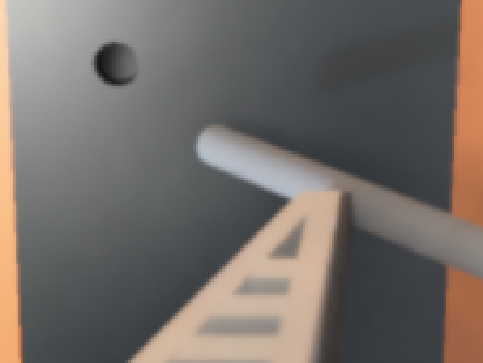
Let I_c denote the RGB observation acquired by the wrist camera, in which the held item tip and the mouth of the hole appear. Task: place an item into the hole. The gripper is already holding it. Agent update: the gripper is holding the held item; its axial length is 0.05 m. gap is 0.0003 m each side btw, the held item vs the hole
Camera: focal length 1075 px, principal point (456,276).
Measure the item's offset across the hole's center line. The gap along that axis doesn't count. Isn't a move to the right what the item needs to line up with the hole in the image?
No
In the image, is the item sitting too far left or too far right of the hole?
Right
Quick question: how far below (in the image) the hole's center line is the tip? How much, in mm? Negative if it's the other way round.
8
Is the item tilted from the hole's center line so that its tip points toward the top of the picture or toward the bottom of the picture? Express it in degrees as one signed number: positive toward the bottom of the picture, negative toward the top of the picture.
-10
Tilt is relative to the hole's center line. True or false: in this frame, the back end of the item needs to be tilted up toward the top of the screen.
True
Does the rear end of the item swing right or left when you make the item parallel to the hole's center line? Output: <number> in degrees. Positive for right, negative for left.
-34
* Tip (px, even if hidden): (211,143)
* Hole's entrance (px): (116,64)
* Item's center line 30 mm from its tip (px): (407,222)
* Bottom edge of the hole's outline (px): (117,86)
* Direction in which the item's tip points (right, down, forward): [-0.74, -0.32, 0.59]
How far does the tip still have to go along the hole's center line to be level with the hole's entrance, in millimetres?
Hard to tell from nearly end-on: roughly 5 to 19 mm. A side view would settle it.
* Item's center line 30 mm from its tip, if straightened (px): (226,184)
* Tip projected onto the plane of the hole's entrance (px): (208,135)
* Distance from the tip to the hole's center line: 13 mm
